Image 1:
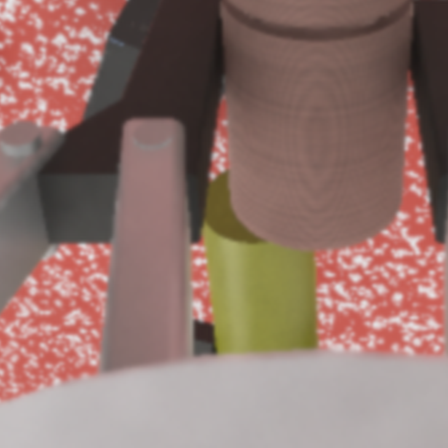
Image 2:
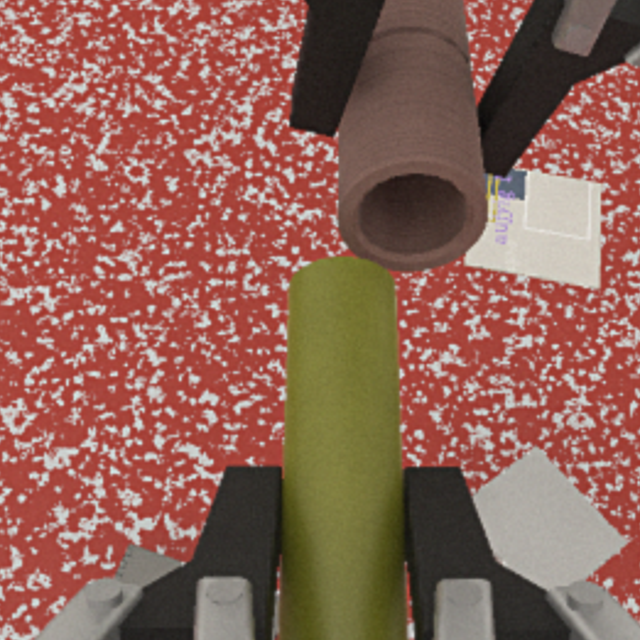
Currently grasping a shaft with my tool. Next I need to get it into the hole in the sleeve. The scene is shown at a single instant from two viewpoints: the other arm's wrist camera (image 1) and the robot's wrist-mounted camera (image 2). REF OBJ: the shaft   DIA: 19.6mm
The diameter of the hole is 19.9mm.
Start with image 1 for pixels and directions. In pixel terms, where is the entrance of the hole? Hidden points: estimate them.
[316, 190]
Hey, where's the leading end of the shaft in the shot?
[256, 200]
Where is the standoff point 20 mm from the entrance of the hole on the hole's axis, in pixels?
[316, 285]
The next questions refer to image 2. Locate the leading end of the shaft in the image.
[342, 290]
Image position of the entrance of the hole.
[412, 220]
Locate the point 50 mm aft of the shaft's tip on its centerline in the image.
[342, 550]
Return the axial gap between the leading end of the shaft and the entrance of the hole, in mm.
10.6 mm
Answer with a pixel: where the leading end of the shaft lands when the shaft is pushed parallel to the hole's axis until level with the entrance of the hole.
[342, 247]
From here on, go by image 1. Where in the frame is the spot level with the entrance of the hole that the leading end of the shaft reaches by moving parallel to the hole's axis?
[255, 150]
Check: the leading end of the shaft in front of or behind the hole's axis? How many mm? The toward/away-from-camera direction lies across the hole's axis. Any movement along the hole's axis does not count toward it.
behind, 10.5 mm
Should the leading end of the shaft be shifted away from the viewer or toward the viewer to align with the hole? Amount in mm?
toward, 10.5 mm
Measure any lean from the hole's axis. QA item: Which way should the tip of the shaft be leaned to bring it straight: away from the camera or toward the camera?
The tip should be leaned 5° away from the camera.
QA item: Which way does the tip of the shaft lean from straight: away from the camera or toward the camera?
The tip leans 5° toward the camera.
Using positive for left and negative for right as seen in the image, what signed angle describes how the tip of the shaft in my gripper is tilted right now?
2°
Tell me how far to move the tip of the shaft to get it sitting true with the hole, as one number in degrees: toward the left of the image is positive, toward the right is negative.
-2°
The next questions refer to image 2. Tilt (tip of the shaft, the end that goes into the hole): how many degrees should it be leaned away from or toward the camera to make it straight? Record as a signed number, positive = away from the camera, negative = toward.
5°
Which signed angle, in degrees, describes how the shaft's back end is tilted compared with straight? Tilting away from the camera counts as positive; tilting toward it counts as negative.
+5°
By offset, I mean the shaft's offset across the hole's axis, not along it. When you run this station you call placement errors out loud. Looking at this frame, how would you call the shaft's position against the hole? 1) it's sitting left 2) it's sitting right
1
